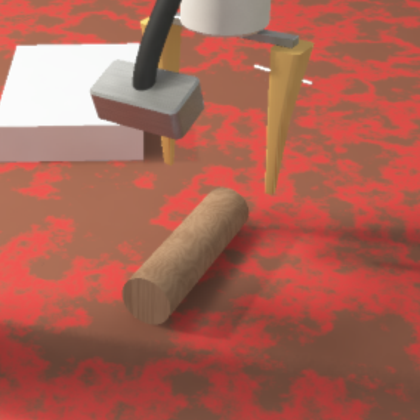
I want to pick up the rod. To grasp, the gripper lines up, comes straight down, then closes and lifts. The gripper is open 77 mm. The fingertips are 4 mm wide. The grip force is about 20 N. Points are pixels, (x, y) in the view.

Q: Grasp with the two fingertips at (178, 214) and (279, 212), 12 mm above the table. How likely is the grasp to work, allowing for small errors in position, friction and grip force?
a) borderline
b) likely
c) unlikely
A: c
